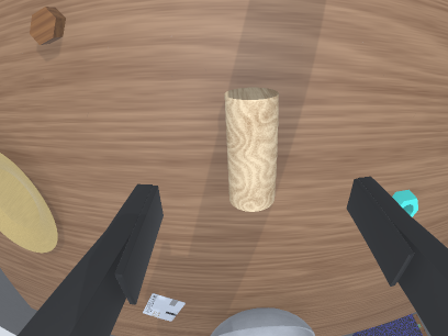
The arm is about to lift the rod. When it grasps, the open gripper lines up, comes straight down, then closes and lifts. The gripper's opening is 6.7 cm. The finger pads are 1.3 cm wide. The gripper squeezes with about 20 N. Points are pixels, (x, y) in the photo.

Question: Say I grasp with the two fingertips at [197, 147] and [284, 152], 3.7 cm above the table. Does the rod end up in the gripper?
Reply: No.
